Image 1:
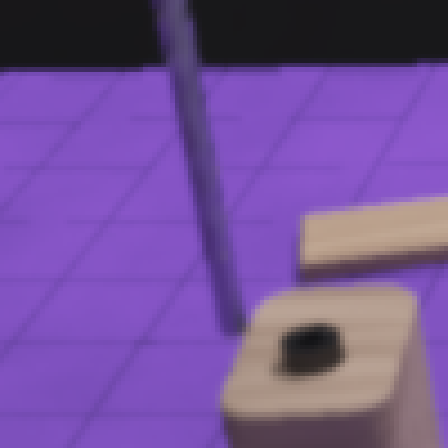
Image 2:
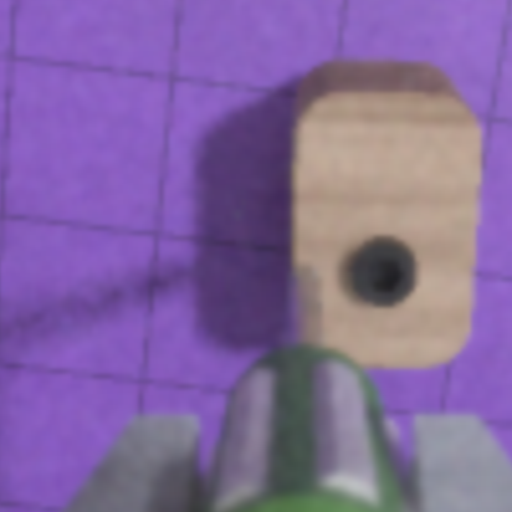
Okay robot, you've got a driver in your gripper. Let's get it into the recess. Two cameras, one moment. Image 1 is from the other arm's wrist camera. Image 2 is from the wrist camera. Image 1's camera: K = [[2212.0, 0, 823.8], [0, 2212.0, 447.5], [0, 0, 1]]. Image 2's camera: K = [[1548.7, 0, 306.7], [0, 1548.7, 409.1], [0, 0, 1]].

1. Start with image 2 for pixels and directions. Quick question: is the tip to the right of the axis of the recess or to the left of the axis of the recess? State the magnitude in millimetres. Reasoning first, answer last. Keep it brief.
Tip at (303, 276), recess at (384, 275)
Gap along the axis ≈ 1.3 mm
Pushed straight in, it lands at (303, 273)
Its miss has a component of 81.2 px to the left
Scale that way ≈ 8.97 px/mm
Offset = 81.2 / 8.97 = 9.1 mm
Answer: left, 9.1 mm
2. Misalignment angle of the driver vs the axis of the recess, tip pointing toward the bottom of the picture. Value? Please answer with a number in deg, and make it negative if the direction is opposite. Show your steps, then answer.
Tip at (303, 276)
50 mm back along its center line: (304, 374)
If it were straight, that would be at (301, 437)
The difference has a component of 61.2 px toward the top of the picture
At about 11.8 px/mm, that's 61.2 / 11.8 = 5.2 mm
Its back end leans asin(5.2 / 50) = 6° that way, so its tip points toward the bottom of the picture
Answer: +6
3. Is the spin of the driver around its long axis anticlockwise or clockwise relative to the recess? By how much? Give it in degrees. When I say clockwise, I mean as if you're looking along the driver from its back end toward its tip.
Can't tell exactly from this view: probably between 6 degrees clockwise and 32 degrees anticlockwise. I'd look again from closer, or from another side.
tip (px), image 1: (233, 333)
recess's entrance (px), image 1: (310, 338)
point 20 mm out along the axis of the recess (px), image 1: (279, 189)
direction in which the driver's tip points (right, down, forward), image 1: [0.05, 0.89, 0.45]
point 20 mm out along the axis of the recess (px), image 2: (393, 327)
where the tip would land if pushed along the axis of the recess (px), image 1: (235, 342)
